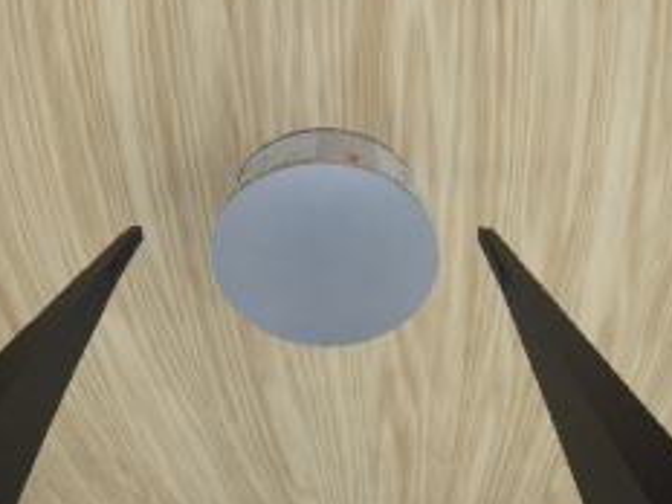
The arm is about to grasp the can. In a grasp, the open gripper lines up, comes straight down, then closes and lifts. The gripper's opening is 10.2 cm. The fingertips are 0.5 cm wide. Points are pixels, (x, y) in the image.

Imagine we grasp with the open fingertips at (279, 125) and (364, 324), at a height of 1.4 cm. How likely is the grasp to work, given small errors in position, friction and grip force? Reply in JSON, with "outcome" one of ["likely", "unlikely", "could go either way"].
{"outcome": "likely"}
